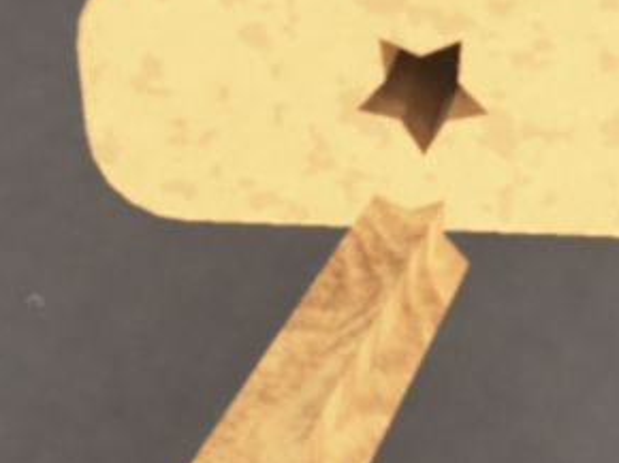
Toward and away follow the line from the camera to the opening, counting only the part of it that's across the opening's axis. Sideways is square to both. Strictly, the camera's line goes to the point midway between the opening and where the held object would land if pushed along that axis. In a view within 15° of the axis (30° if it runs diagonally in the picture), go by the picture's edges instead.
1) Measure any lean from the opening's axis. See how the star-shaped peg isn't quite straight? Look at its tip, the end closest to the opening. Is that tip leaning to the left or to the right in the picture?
Right
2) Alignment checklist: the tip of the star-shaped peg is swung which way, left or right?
right
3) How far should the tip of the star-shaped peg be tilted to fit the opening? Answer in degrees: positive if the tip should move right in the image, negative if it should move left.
-6°
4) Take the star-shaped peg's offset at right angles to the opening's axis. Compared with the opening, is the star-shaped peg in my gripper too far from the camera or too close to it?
It's too far from the camera.
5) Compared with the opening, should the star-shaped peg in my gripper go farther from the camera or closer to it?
It should go closer to the camera.
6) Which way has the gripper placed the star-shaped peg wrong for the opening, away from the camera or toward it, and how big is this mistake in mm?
Away from the camera, 6.5 mm.
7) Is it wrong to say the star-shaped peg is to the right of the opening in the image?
No
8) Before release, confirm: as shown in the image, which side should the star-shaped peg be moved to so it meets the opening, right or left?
Left
